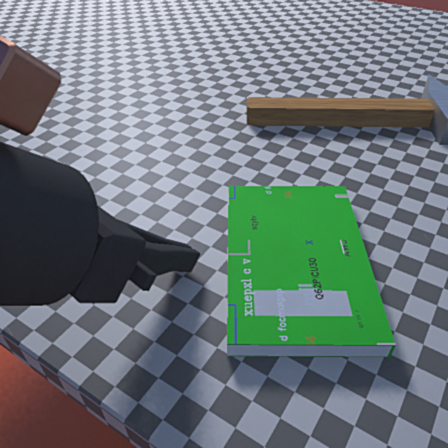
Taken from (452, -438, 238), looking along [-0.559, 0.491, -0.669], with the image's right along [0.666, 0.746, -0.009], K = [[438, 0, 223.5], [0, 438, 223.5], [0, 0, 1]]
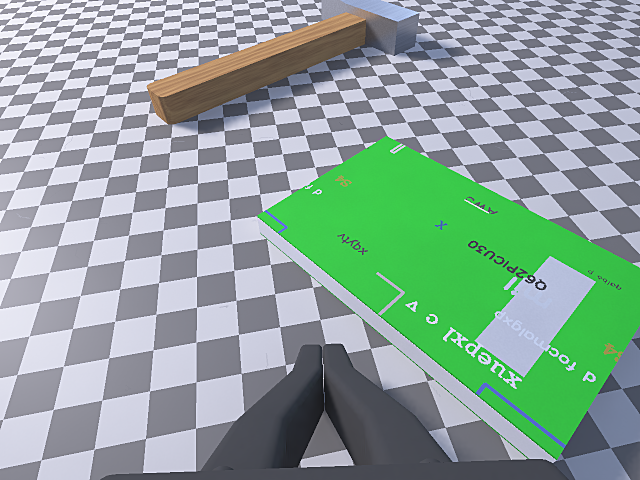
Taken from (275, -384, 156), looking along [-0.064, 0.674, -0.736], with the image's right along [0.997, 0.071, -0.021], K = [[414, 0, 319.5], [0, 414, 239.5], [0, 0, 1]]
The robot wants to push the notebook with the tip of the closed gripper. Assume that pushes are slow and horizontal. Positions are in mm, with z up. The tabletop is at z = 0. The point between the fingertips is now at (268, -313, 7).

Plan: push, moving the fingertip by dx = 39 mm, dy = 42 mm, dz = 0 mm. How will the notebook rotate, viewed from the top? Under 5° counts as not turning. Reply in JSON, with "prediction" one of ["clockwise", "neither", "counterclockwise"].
{"prediction": "neither"}

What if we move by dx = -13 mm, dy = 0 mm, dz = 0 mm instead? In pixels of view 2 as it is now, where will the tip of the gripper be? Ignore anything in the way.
(289, 363)

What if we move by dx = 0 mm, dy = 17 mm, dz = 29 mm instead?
(325, 282)
